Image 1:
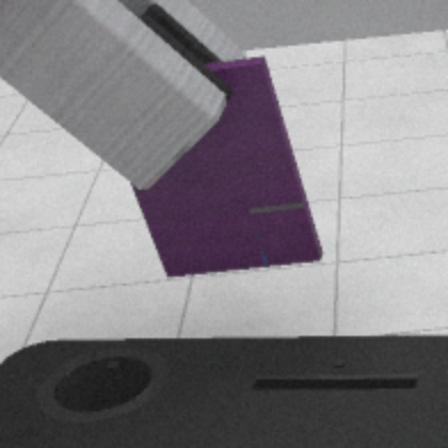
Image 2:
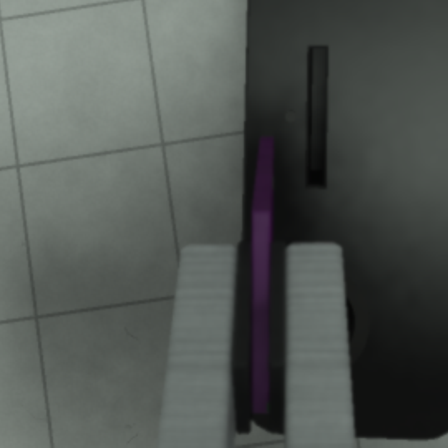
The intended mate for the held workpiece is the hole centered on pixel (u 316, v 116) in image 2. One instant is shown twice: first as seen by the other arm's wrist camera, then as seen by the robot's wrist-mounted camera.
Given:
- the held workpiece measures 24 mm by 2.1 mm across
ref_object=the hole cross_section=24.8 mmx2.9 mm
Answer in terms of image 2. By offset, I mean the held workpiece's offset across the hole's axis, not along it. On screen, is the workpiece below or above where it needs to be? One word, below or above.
below
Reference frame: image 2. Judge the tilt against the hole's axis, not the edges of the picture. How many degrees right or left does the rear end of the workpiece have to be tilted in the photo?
5° left.
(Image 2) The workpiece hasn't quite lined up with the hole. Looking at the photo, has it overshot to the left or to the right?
It has overshot to the left.
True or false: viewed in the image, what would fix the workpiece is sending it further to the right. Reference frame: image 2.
True
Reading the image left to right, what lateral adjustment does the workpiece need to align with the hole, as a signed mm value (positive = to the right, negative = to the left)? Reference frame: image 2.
+7.5 mm
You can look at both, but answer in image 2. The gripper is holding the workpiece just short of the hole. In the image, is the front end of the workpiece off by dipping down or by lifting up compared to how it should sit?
up
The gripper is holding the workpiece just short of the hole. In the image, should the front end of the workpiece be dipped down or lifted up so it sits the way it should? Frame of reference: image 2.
down
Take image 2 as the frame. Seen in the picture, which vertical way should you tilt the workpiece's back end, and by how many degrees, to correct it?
Up, 5°
